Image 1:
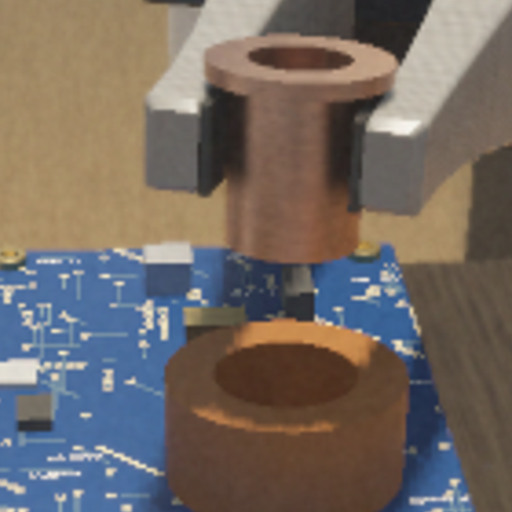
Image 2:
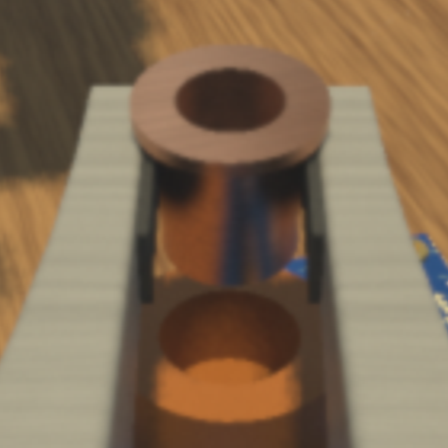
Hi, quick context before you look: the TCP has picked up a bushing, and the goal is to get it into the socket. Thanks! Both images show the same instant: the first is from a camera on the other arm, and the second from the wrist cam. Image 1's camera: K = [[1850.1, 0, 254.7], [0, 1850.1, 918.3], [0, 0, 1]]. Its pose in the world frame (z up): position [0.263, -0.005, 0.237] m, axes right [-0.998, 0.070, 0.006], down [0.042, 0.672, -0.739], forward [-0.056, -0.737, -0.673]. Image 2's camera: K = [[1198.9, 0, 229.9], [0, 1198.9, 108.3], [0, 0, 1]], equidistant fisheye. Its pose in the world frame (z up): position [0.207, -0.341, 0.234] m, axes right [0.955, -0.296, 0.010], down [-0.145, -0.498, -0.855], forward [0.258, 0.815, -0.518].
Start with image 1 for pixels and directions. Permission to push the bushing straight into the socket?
Not yet. Swing the bushing's upper end 5° towards the camera, pivoting on its leading end. Shift the bushing 1.1 mm towards the camera. Then push it straight in.
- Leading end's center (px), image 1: (291, 240)
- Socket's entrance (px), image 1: (286, 373)
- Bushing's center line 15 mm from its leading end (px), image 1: (297, 112)
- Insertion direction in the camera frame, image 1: [-0.01, 0.74, 0.67]
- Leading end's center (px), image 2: (230, 238)
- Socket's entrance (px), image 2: (229, 335)
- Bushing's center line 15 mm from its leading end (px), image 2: (230, 141)
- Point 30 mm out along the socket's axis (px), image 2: (232, 144)
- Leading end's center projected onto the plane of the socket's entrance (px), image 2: (229, 341)
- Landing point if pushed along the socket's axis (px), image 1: (289, 370)
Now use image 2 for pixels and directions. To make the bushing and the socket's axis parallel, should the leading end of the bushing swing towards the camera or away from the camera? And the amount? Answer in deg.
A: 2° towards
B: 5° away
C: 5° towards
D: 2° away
C
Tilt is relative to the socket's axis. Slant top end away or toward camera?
away
